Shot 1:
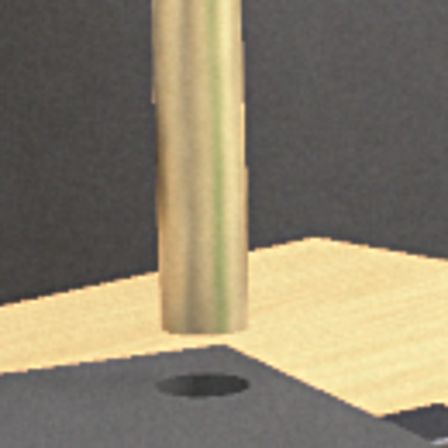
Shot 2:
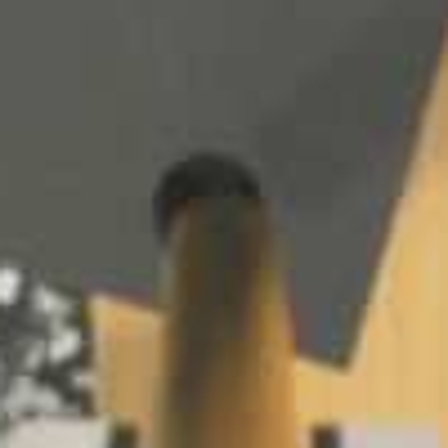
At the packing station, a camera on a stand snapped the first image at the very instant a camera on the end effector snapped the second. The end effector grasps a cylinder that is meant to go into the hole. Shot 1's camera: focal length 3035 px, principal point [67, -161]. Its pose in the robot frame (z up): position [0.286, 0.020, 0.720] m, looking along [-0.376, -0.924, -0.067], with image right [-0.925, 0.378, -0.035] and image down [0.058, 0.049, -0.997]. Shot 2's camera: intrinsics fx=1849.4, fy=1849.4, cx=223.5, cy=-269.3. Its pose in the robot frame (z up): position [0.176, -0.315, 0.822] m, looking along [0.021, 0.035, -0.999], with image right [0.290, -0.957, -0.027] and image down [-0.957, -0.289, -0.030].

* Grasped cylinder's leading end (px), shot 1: [205, 327]
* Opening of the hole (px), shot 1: [203, 385]
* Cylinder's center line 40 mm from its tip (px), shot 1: [196, 11]
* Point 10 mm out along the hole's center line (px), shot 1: [200, 306]
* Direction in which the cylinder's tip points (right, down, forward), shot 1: [0.03, 1.00, 0.03]
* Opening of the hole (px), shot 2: [208, 210]
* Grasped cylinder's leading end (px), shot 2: [224, 247]
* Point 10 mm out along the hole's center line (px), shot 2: [204, 232]
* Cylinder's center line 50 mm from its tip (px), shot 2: [224, 434]
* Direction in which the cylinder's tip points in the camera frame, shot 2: [0.00, 0.00, 1.00]
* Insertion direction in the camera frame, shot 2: [0.03, 0.03, 1.00]
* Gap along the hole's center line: 6.7 mm
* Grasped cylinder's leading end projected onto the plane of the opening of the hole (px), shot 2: [225, 232]
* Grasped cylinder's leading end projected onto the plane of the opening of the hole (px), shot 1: [206, 379]

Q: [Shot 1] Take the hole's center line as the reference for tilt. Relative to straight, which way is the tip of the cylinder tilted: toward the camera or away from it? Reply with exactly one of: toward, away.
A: toward

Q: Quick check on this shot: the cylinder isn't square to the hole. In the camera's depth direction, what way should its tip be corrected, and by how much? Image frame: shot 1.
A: Away from the camera, 2.3°

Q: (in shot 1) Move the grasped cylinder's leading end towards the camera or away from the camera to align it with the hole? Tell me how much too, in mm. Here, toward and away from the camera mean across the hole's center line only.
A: Towards, 2.9 mm

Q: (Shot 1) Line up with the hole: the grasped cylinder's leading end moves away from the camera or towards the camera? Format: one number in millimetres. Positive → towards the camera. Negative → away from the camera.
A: 2.9

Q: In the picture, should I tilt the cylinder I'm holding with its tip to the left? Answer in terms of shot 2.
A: No

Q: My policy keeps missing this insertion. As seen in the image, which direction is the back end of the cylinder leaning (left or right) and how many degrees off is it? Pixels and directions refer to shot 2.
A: Right, 1.5 degrees
